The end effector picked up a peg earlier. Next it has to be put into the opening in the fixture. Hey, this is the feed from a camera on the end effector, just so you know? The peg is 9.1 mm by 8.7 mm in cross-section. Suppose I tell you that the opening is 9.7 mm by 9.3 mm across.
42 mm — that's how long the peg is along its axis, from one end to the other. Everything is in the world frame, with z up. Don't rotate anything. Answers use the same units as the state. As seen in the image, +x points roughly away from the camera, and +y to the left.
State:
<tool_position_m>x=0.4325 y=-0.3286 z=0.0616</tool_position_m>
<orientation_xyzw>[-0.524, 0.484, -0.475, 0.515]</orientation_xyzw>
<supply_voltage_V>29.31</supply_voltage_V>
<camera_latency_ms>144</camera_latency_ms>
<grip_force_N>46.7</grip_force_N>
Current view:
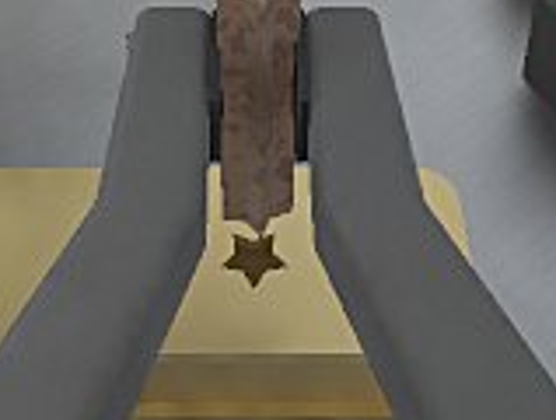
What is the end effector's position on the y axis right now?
-0.3286
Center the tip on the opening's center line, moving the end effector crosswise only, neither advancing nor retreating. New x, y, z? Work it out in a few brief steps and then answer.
Now at x=0.4325 y=-0.3286 z=0.0616
Move by x=0.0052 y=0.0006 z=0.0000
x: 0.4325 + 0.0052 = 0.4377
y: -0.3286 + 0.0006 = -0.3280
z: 0.0616 + 0.0000 = 0.0616
=> x=0.4377 y=-0.3280 z=0.0616
